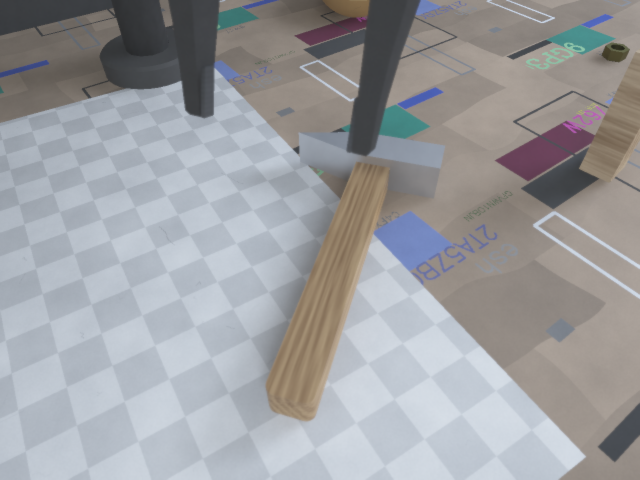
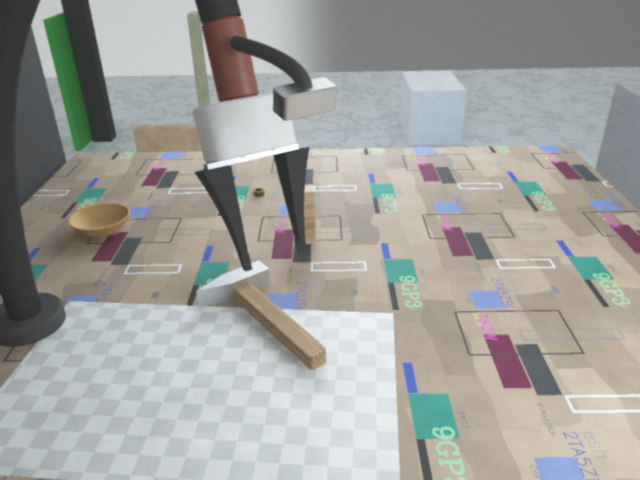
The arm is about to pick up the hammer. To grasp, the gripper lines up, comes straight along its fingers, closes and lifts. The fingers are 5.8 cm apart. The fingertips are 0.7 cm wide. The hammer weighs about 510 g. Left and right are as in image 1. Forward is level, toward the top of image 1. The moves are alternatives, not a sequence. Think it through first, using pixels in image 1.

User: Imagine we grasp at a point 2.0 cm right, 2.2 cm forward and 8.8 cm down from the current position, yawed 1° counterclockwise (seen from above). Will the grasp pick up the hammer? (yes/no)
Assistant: Open fingertips: (278, 233) and (378, 261)
Their height above the table: 3.6 cm
Way in: clear.
Between the pads: nothing. They close 1.5 cm short of it.
Answer: no

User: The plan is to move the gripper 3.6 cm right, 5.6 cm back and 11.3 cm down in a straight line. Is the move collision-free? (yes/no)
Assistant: Path of the gripper's tip: (276, 132) to (364, 407)
Height above the table: 12.4 cm to 1.1 cm
After 12.1 cm, a finger hits the hammer at (302, 362).
Answer: no
